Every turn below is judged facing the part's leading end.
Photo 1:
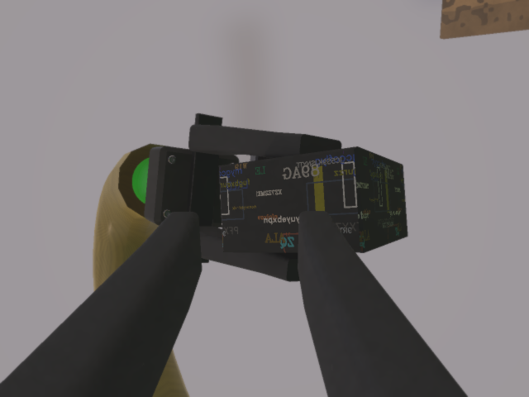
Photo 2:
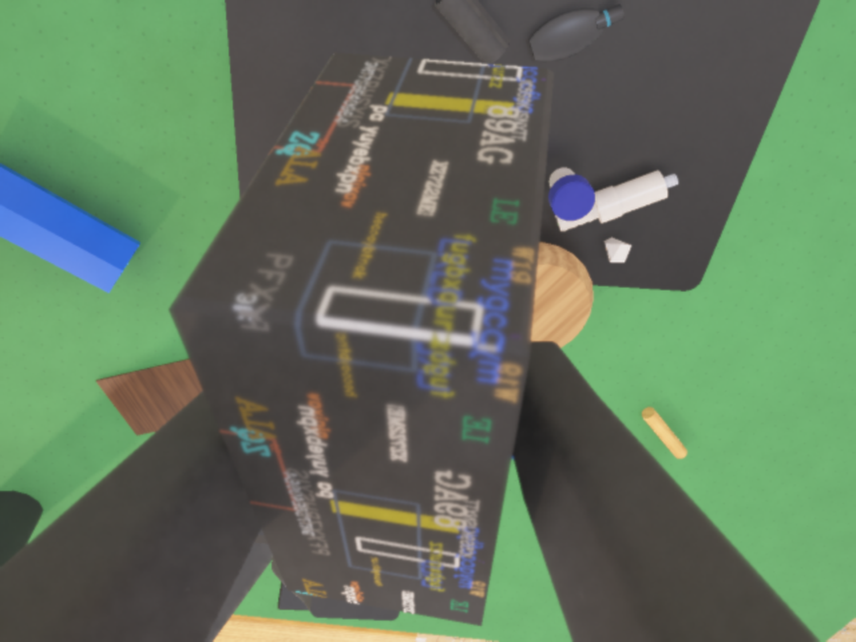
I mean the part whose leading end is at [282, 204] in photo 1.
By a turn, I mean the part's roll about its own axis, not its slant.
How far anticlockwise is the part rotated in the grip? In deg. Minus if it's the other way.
10
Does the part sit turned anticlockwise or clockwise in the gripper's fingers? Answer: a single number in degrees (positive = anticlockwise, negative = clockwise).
10
